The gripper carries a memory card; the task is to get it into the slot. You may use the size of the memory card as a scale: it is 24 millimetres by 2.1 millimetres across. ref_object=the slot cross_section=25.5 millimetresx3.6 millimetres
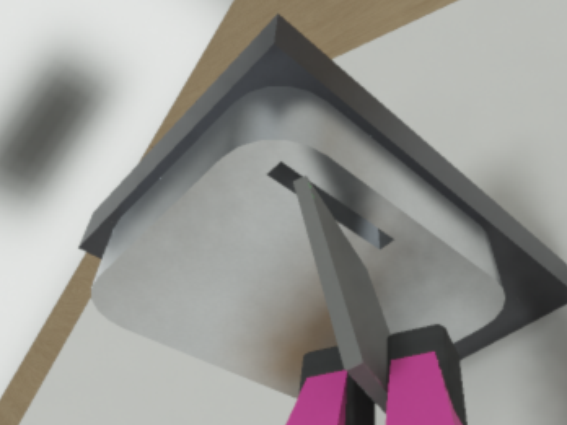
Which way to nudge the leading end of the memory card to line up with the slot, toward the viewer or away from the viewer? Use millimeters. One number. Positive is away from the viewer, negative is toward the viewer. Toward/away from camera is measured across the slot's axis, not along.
0.6

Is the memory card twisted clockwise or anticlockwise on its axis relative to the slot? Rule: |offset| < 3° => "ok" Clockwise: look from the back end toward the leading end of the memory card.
Clockwise

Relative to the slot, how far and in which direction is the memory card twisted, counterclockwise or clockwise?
It's twisted 23° clockwise.

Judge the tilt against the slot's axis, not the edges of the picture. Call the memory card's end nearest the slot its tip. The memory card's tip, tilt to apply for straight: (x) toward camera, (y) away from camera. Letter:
x

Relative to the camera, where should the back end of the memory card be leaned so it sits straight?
Away from the camera

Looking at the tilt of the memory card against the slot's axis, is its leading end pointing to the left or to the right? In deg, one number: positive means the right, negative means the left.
-12

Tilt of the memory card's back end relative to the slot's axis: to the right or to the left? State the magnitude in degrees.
Right, 12°

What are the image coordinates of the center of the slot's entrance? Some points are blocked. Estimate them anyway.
(334,209)

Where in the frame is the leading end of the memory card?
(333,228)

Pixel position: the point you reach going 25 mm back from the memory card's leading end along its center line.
(376,360)

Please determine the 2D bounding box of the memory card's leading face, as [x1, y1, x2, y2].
[292, 174, 366, 273]

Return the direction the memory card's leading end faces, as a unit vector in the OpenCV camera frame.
[-0.27, -0.66, 0.70]

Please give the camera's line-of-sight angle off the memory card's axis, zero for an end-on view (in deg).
45°

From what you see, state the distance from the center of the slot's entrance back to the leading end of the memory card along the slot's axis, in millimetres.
5.0 mm

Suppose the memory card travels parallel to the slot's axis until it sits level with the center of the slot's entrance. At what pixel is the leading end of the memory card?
(332,206)

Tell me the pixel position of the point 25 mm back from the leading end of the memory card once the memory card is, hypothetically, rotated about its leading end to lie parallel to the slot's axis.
(335,369)
